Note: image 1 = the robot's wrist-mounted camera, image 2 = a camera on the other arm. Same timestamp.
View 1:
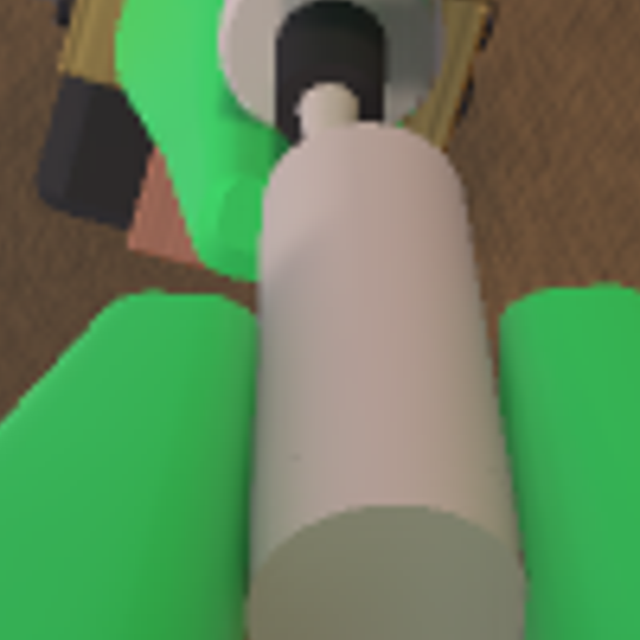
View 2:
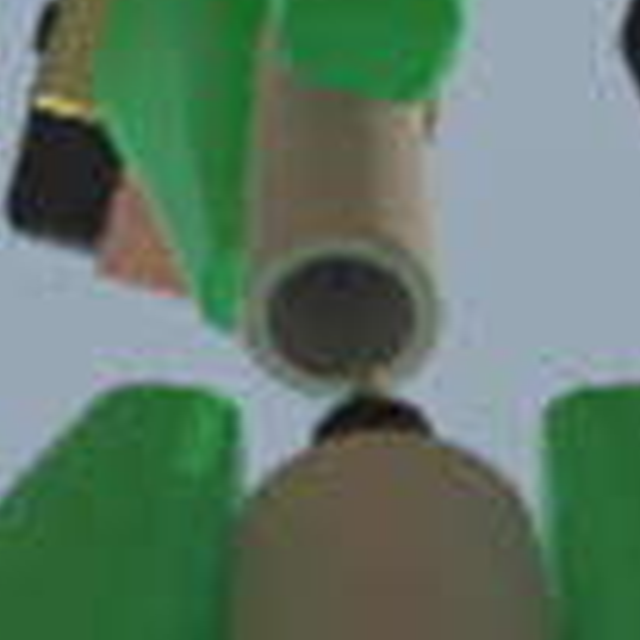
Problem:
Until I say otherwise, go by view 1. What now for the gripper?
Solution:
Move the grasped piece 2 mm left and 2 mm to the near side. Then guide it straight on.
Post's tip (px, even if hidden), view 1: (327, 157)
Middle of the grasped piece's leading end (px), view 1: (363, 210)
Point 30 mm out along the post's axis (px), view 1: (316, 423)
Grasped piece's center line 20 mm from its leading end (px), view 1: (374, 378)
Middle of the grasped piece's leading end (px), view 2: (340, 319)
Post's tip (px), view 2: (367, 383)
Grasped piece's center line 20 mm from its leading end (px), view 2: (338, 171)
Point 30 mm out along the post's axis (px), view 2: (349, 170)
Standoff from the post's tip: 3 mm
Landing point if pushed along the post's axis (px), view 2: (341, 344)
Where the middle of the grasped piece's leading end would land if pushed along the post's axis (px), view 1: (363, 187)
